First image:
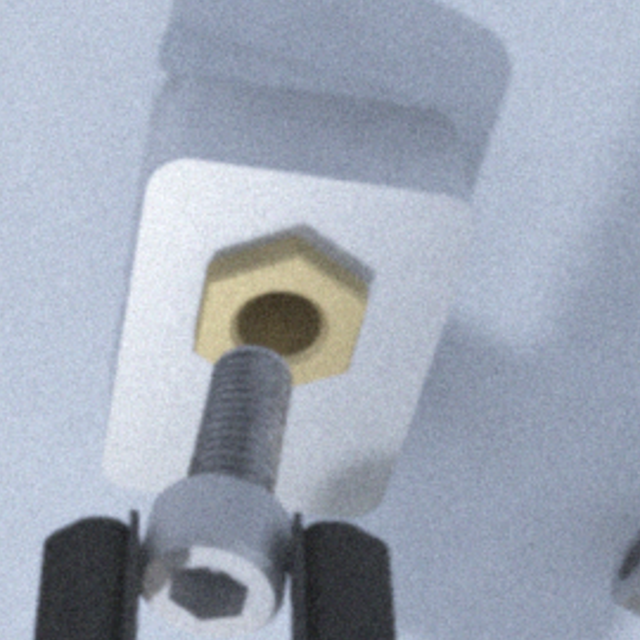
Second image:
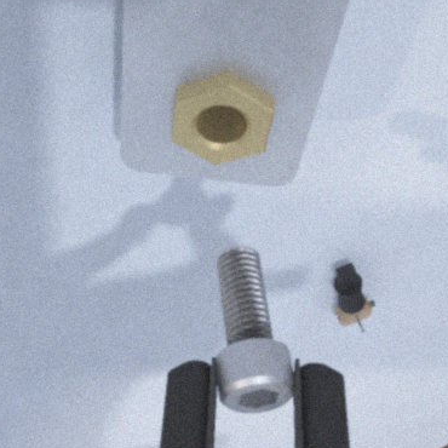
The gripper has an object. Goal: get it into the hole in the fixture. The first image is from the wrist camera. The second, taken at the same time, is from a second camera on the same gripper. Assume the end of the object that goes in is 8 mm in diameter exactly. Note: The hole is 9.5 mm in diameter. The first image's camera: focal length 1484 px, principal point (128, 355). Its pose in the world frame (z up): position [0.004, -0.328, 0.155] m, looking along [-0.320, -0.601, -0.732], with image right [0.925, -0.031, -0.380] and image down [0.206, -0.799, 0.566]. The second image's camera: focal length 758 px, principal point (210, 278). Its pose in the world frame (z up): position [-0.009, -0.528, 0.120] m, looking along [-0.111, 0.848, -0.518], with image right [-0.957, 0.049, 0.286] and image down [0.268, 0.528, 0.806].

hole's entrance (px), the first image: (279, 329)
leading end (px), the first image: (252, 375)
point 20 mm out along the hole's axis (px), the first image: (283, 455)
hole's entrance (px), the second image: (221, 128)
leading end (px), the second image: (237, 258)
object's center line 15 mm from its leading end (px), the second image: (248, 330)
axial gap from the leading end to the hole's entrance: 21 mm
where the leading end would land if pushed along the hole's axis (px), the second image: (240, 171)
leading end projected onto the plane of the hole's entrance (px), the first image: (251, 245)
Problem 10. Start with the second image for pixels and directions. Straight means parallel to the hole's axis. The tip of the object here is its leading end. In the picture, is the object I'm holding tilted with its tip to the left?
Yes
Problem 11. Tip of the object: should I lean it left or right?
Right.
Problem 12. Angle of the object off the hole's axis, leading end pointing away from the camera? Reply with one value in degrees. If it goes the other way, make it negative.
0
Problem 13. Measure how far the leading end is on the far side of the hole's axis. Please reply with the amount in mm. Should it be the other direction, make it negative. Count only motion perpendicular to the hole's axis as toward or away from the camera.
11
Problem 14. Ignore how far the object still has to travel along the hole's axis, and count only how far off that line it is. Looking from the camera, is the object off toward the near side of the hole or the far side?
Far side
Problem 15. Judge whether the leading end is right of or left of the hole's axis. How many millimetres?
4 mm right
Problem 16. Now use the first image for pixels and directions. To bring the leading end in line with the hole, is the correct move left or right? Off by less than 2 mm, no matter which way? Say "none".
right
